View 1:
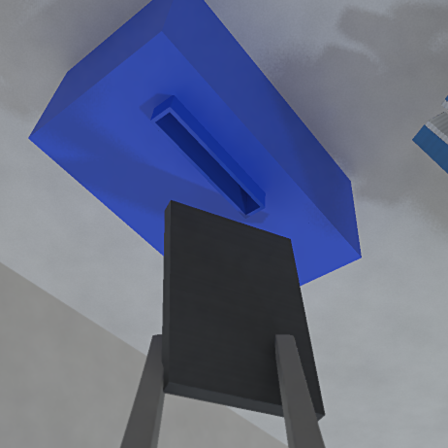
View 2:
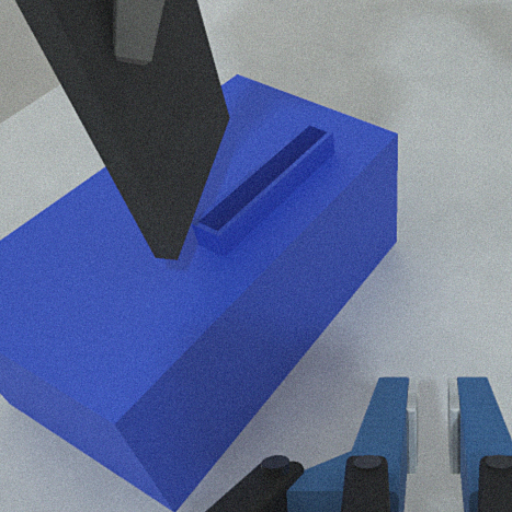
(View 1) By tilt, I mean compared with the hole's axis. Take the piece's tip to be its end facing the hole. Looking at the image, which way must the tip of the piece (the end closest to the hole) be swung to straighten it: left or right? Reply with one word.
right
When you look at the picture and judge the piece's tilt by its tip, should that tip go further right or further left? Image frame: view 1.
The tip should go further right.
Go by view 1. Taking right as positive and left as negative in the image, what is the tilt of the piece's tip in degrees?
-8°
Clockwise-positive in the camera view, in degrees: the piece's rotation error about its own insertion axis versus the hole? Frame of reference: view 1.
-24°
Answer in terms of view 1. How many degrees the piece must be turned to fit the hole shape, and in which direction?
24° clockwise
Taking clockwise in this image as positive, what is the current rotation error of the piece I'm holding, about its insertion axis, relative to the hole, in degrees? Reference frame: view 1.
-24°
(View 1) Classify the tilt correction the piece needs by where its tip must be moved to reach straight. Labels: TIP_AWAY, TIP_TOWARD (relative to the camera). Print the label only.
TIP_AWAY
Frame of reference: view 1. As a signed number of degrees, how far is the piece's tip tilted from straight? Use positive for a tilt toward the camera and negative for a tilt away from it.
+2°
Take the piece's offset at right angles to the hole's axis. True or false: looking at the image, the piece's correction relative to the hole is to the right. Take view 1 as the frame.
False
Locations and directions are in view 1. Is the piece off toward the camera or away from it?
away
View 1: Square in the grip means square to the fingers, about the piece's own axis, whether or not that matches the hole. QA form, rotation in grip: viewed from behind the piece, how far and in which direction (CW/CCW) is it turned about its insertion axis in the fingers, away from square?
27° CW
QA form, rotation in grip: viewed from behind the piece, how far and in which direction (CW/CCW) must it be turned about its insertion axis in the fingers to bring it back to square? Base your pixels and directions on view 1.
27° CCW
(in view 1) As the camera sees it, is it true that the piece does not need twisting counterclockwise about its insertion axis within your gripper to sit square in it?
No
